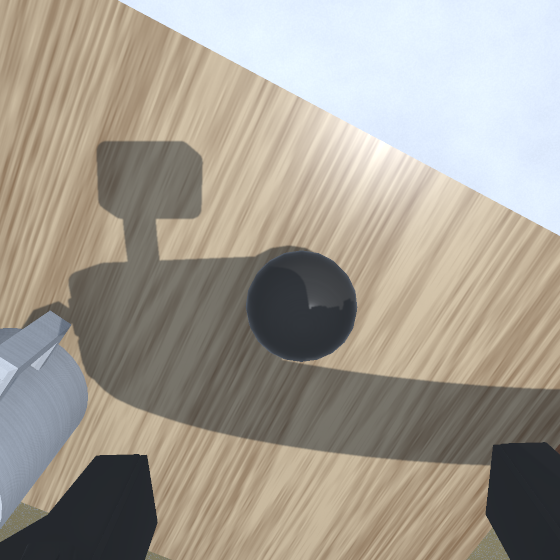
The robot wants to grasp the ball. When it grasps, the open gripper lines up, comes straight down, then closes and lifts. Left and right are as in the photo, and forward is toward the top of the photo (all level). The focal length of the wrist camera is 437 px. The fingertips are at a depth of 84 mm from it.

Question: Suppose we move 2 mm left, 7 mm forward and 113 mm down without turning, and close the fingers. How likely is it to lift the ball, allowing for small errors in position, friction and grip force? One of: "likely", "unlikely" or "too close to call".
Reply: too close to call

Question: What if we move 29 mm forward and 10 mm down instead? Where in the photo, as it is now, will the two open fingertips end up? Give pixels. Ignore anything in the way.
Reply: (155, 327) and (486, 314)

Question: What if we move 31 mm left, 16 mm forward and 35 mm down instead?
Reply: (66, 337) and (313, 328)
